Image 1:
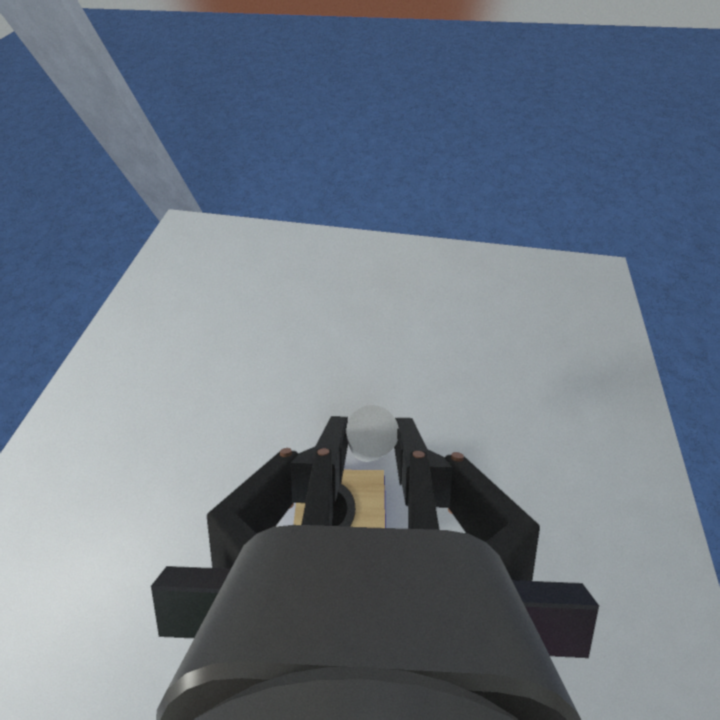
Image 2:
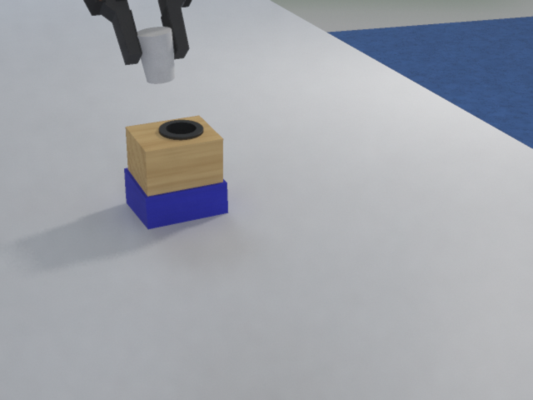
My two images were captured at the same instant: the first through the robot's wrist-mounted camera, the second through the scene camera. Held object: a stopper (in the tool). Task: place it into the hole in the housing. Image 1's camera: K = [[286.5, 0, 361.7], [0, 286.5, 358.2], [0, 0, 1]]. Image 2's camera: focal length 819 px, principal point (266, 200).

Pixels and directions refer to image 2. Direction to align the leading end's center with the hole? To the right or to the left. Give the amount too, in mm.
right, 14.6 mm

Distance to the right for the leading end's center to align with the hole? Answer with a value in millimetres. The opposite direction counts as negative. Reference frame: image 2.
14.6

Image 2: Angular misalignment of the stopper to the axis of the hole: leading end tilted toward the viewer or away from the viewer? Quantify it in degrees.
toward, 2°

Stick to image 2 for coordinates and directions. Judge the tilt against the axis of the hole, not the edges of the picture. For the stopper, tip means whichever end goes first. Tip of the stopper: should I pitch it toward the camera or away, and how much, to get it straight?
Away, 2°

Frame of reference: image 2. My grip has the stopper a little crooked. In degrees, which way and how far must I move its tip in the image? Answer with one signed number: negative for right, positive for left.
6°

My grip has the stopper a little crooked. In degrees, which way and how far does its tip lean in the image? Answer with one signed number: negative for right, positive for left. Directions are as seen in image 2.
-6°

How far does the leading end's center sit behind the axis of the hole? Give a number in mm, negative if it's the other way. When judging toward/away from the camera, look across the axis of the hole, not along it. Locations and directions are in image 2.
-38.8

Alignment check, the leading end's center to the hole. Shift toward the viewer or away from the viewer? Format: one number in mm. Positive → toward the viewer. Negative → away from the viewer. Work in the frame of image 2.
-38.8

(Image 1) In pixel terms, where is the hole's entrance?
(330, 508)

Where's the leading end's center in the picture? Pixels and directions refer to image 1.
(366, 443)

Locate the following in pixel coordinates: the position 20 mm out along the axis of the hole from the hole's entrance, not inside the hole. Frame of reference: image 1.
(326, 506)

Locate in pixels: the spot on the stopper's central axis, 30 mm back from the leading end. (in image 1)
(371, 432)

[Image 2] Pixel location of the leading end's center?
(160, 79)

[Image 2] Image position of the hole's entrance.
(181, 128)

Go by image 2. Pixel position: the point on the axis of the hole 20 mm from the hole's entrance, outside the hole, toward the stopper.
(180, 105)

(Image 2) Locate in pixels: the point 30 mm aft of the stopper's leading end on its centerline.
(154, 39)

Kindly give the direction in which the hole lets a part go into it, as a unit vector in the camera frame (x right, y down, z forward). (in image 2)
[-0.03, 0.88, 0.47]

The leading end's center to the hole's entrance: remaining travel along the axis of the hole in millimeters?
56.2 mm

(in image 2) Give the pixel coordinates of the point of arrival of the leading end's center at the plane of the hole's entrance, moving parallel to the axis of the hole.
(163, 148)

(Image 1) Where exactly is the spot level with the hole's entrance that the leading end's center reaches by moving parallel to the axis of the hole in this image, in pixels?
(367, 462)

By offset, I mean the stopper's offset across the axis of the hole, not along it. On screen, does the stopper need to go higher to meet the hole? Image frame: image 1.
No

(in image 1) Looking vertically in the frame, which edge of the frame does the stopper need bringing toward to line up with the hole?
The bottom edge
